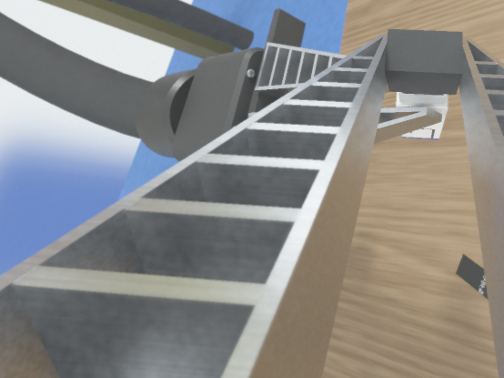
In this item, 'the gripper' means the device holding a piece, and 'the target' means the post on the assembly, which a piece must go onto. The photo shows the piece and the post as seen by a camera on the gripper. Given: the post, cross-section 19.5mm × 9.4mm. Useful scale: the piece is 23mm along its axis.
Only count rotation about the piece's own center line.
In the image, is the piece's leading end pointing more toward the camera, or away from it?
Away
